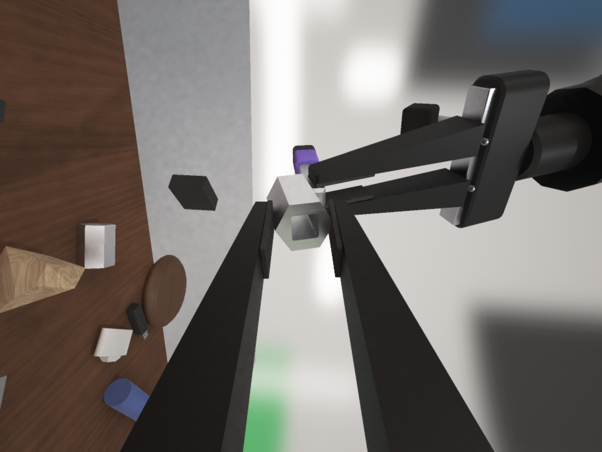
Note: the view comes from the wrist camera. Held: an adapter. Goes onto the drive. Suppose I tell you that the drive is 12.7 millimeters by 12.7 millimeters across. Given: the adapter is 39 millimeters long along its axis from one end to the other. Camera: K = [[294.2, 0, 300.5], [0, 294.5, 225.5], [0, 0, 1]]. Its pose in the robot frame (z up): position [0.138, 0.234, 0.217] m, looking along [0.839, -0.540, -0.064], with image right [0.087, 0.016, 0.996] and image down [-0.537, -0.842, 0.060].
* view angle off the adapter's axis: 25°

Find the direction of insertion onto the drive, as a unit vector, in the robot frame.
[0.99, 0.00, -0.17]
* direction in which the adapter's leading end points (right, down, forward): [-0.20, -0.48, 0.85]

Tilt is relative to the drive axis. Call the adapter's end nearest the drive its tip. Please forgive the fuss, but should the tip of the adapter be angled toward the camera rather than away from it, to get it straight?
Yes

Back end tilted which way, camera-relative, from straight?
Toward the camera.

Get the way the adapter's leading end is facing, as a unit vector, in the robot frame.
[0.96, -0.06, -0.29]
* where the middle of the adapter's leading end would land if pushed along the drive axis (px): [290, 192]
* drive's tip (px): [315, 199]
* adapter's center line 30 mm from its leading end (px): [301, 218]
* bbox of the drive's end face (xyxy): [306, 191, 324, 207]

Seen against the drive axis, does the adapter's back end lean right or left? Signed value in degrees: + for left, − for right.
-8
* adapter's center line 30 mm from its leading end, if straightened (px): [294, 222]

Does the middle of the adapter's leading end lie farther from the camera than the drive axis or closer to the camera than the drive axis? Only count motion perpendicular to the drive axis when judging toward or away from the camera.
closer
